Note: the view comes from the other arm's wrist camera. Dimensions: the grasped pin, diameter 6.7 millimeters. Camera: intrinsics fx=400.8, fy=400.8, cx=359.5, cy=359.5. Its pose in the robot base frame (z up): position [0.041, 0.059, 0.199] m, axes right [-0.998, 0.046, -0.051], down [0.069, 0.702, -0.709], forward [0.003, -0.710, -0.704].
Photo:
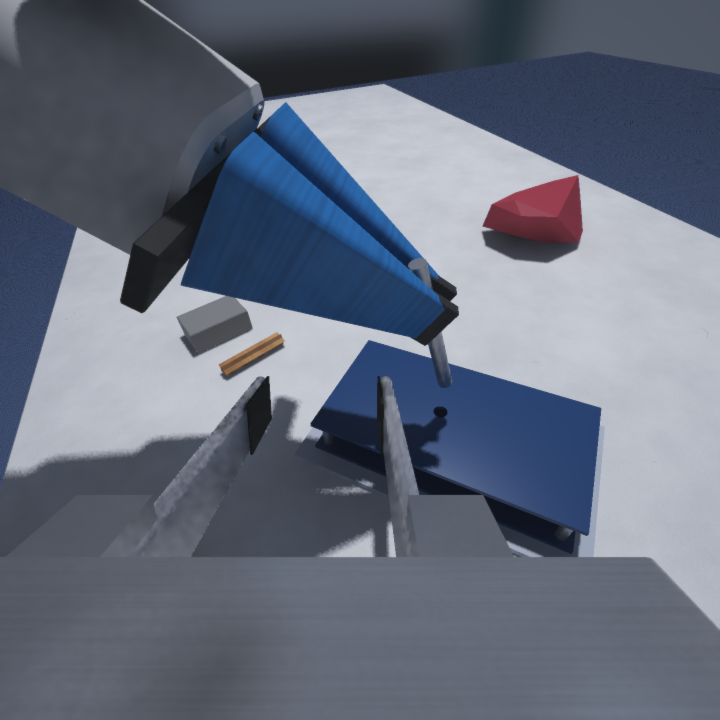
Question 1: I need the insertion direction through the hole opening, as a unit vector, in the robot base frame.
[0.00, 0.00, -1.00]
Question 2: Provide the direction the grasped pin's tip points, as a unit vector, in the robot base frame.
[-0.24, 0.00, -0.97]
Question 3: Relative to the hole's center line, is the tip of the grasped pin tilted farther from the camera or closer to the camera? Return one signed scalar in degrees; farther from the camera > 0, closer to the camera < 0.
4
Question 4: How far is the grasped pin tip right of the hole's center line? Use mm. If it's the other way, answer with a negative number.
0
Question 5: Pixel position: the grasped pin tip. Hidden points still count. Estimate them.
(445, 382)
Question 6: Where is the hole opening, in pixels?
(440, 411)
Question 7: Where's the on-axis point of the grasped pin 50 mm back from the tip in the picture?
(426, 300)
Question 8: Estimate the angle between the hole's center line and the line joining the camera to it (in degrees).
38°
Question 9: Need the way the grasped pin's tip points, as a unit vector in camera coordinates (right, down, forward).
[0.29, 0.67, 0.68]
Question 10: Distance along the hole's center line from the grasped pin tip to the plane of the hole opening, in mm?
22 mm
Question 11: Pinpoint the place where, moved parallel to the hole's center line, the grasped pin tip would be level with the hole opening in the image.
(440, 411)
